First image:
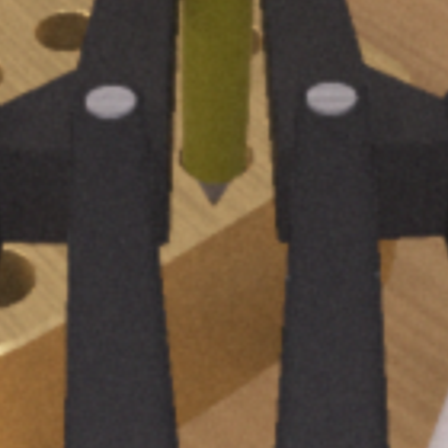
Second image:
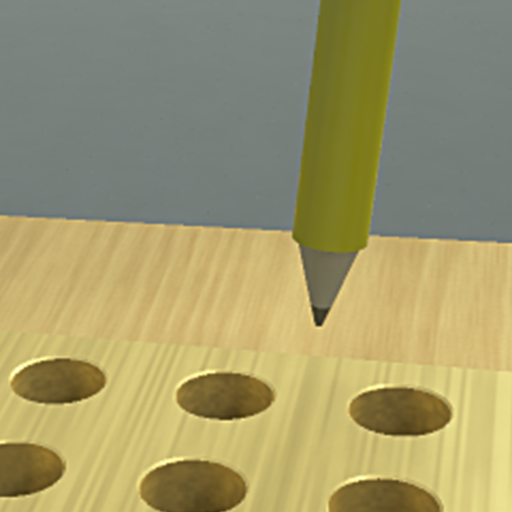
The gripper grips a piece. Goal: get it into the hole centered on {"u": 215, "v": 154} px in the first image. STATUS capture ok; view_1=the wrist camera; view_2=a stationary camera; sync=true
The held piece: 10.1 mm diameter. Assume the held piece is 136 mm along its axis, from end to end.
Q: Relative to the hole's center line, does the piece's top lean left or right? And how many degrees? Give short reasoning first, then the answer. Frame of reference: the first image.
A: Lower end at (213, 203)
30 mm back along its center line: (215, 86)
If it were straight, that would be at (213, 66)
The difference has a component of 2.8 px right
At about 6.81 px/mm, that's 2.8 / 6.81 = 0.4 mm
Its top leans asin(0.4 / 30) = 1° that way, so its lower end points left
=> right, 1 deg
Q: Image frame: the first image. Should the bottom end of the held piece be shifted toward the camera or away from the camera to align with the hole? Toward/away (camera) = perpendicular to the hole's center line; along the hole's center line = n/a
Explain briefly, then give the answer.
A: The first image: lower end at (213, 203), hole at (215, 154)
The second image: lower end at (318, 325), hole at (224, 393)
Let g be the gap along the axis, d the offset away from the first image's camera, and s the offset to the right in the first image
s ≈ -0.3 mm
In the first image it looks -8.1 mm out along the axis: 0.71 g + 0.7 d = -8.1
In the second image it looks 9.4 mm out along the axis: 0.87 g - 0.32 d + 0.38 s = 9.4
Solving: g = 4.9 mm, d = -16.5 mm
=> away
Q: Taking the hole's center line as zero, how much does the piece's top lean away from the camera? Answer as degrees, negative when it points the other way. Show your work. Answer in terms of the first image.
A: Lower end at (213, 203)
30 mm back along its center line: (215, 86)
If it were straight, that would be at (213, 66)
The difference has a component of 18.4 px toward the camera
At about 4.41 px/mm, that's 18.4 / 4.41 = 4.2 mm
Its top leans asin(4.2 / 30) = 8° that way, so its lower end points away from the camera
=> -8
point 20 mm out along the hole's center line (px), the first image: (215, 70)
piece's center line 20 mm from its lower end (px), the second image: (336, 185)
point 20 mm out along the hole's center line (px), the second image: (224, 257)
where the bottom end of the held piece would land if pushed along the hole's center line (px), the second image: (317, 356)
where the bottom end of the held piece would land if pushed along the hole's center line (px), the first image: (213, 223)
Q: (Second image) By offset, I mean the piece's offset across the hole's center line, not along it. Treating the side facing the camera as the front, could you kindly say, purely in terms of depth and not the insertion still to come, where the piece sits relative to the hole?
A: Behind it
